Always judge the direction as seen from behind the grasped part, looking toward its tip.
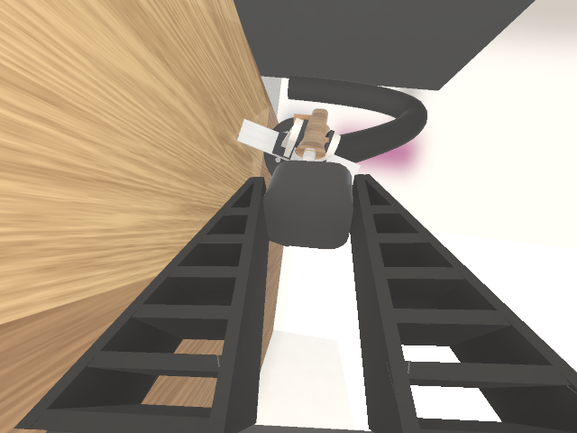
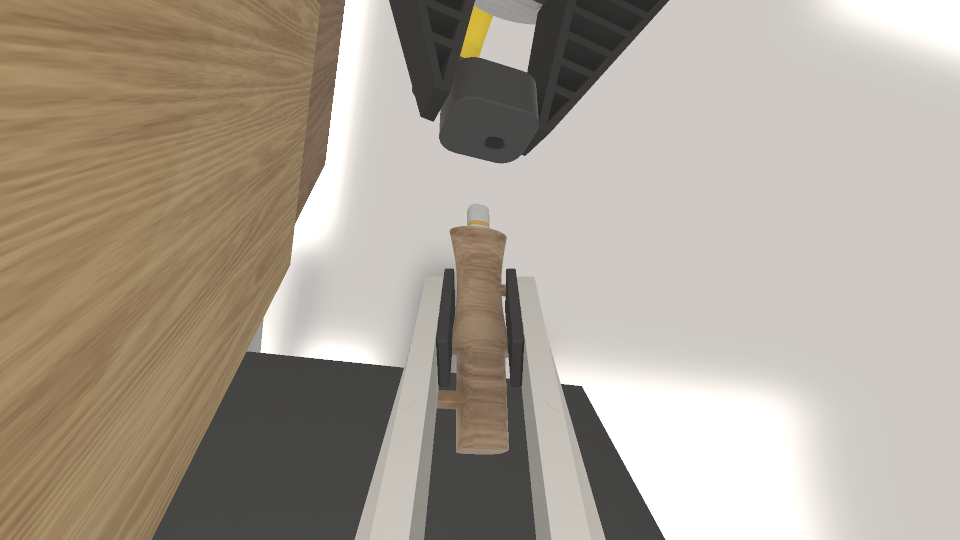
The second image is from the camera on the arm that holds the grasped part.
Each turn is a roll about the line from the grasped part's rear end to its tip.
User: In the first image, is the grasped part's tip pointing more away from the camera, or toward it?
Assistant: Toward

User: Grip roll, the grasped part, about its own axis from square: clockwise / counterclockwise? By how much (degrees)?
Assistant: Clockwise, 18°

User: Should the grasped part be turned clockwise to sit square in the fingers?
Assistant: No
